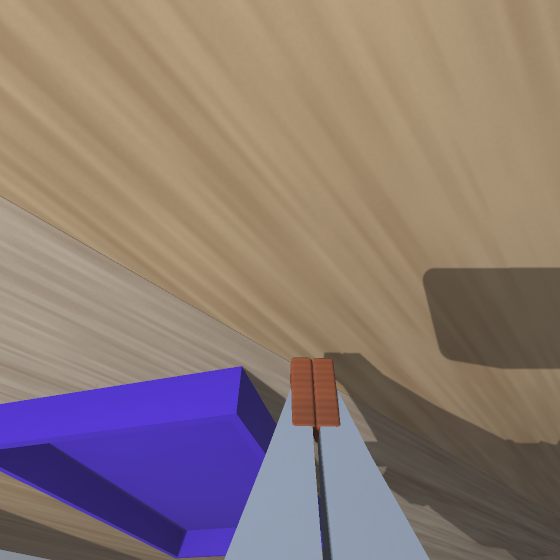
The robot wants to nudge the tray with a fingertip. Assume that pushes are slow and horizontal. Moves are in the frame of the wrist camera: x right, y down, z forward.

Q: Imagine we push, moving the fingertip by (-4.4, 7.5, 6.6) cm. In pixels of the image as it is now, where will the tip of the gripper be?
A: (215, 479)

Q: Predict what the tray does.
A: It slides, and turns counterclockwise by about 15° (seen from above).
